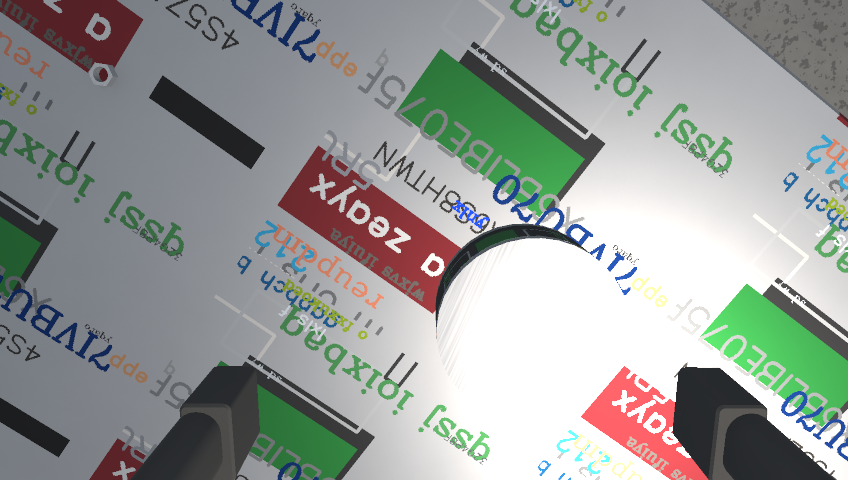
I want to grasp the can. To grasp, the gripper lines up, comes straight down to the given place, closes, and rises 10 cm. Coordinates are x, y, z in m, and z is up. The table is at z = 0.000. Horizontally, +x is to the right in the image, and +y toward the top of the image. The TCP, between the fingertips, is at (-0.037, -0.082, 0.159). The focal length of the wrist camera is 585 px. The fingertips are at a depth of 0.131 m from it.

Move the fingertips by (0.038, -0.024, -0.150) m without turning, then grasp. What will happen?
It's held firmly, and lifts cleanly.

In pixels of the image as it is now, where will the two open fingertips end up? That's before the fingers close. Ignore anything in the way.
(426, 300) and (619, 300)

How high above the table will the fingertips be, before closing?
0.009 m
